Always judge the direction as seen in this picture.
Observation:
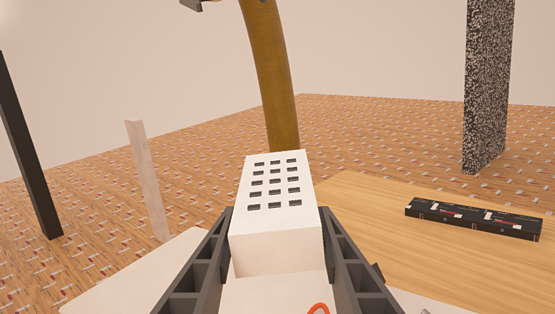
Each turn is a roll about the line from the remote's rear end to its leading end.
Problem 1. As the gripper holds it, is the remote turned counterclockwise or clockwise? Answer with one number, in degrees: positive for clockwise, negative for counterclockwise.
-7

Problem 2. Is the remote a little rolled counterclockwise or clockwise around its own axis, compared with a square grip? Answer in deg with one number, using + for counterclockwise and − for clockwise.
7

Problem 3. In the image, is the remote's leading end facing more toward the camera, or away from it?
away
